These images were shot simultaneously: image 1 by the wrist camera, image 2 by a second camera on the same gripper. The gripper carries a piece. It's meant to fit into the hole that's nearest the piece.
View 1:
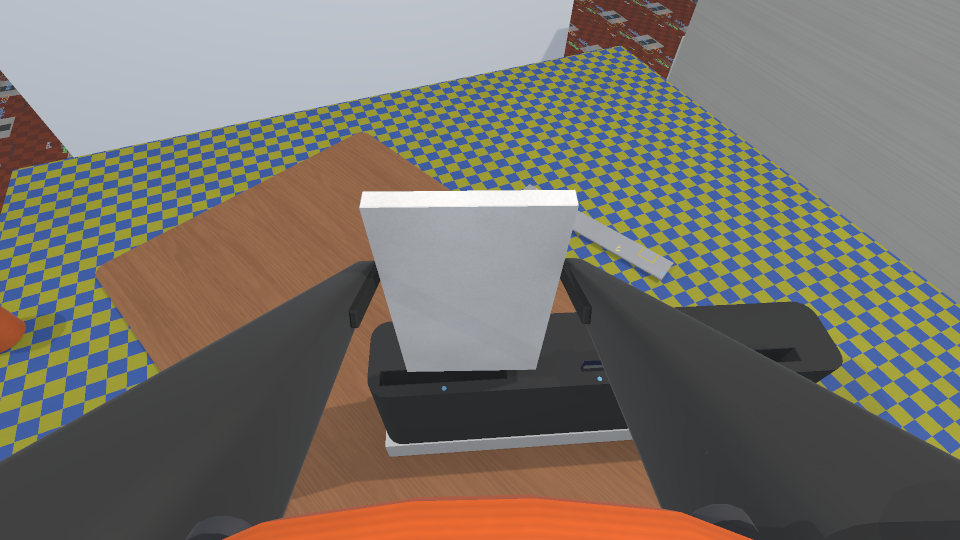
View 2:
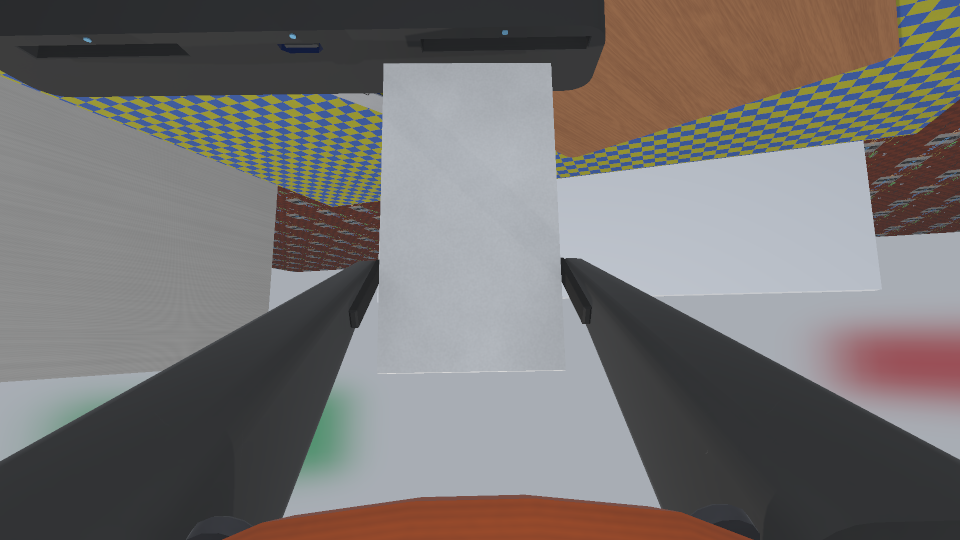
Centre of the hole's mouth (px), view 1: [443, 374]
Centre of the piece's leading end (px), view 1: [471, 364]
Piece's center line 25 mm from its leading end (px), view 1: [471, 336]
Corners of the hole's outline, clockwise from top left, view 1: [380, 371], [505, 364], [506, 377], [379, 385]
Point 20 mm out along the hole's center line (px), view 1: [442, 353]
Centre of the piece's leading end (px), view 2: [467, 68]
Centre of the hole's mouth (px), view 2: [504, 44]
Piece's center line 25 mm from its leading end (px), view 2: [468, 138]
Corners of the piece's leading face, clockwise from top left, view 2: [383, 62], [551, 62], [548, 72], [386, 73]
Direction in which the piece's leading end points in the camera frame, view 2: [-0.02, -0.99, 0.17]
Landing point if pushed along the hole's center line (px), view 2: [467, 45]
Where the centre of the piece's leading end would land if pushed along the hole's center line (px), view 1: [471, 372]

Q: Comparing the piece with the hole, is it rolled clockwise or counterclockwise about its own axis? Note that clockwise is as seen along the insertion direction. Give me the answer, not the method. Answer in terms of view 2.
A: Clockwise

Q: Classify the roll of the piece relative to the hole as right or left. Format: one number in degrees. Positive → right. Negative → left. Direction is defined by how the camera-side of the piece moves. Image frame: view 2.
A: 3

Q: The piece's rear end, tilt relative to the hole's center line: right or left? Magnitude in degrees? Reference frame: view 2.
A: Right, 1 degree

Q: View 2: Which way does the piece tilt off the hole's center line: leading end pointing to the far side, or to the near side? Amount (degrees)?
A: Far side, 1 degree

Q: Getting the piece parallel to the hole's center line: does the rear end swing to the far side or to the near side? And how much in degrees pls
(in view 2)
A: Far side, 1 degree

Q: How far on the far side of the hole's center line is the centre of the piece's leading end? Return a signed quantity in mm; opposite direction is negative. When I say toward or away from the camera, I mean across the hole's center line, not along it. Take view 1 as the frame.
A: 0.4

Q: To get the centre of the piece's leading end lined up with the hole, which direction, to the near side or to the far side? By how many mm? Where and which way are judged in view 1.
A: Near side, 0.4 mm
